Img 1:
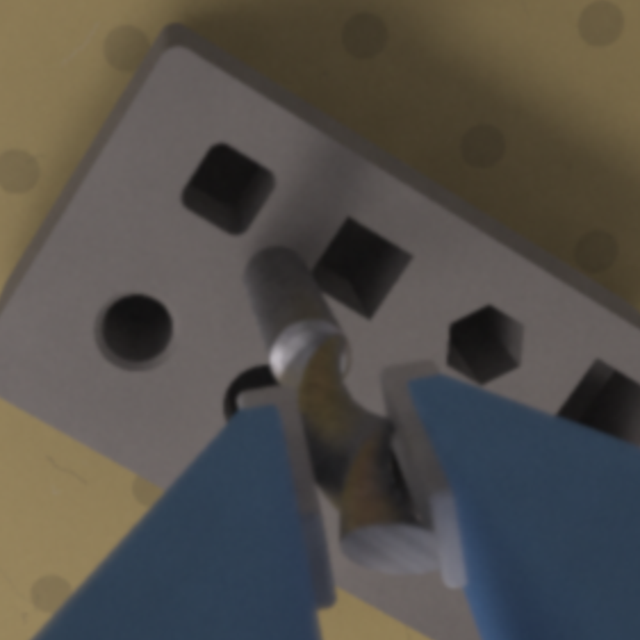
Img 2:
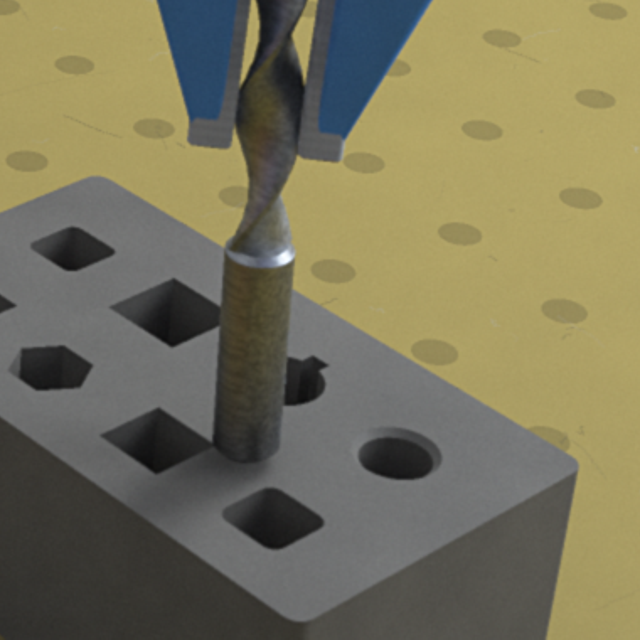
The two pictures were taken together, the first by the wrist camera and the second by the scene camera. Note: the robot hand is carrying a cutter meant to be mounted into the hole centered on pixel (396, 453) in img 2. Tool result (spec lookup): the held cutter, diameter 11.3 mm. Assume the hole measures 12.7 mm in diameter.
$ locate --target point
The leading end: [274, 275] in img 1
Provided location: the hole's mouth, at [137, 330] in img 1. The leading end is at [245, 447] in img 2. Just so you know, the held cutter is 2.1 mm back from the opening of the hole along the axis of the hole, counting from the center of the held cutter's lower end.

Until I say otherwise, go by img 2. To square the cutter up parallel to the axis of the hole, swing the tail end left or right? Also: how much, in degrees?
right, 2°
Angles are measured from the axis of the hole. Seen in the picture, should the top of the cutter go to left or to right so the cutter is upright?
right
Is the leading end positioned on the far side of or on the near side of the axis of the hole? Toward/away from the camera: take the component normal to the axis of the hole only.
near side
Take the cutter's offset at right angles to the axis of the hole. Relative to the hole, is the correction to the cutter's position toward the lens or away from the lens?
Away from the lens
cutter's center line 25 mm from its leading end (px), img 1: [296, 324]
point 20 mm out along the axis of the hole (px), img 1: [134, 375]
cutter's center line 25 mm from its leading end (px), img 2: [254, 322]
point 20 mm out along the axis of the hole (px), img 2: [411, 354]
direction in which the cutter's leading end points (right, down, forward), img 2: [0.00, 0.86, 0.51]
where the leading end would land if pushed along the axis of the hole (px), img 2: [244, 457]
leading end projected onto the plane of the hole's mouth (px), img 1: [273, 272]
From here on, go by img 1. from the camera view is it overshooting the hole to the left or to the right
to the right
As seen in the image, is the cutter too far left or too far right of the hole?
Too far right
